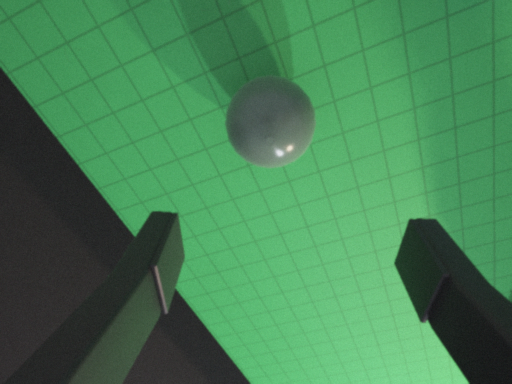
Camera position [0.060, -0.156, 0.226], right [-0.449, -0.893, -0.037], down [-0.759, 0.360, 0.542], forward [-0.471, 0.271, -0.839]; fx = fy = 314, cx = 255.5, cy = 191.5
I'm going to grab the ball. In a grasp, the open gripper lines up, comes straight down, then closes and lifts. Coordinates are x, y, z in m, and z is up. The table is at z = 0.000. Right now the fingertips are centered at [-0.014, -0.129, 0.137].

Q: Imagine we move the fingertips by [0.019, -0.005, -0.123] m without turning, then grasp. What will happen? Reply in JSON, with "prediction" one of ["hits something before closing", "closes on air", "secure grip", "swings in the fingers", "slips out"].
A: {"prediction": "secure grip"}
